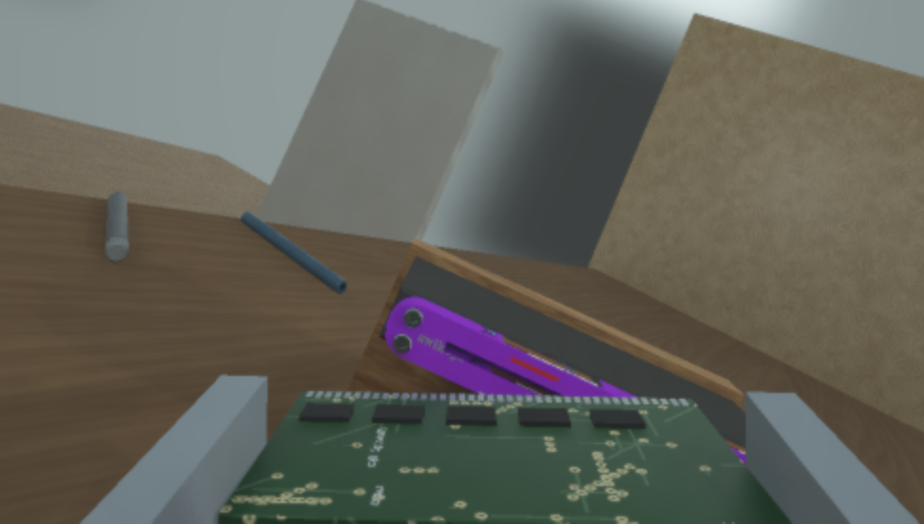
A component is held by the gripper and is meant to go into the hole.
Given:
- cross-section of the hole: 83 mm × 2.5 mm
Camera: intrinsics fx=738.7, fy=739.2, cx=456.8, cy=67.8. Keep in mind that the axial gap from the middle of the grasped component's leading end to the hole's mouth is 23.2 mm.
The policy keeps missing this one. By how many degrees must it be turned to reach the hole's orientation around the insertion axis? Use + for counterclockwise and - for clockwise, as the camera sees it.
-23°
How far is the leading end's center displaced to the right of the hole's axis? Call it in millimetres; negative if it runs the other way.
-22
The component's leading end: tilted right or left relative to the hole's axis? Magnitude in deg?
0 deg
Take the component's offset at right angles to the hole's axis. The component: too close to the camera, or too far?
Too close
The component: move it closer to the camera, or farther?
Farther
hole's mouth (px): (602, 419)
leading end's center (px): (495, 398)
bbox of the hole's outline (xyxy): [446, 343, 762, 497]
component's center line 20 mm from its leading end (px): (498, 436)
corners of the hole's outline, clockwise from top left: (451, 343), (762, 487), (758, 497), (446, 352)
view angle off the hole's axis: 21 deg
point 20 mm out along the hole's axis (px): (619, 454)
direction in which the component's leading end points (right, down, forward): [0.03, 0.09, 1.00]
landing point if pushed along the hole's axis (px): (492, 365)
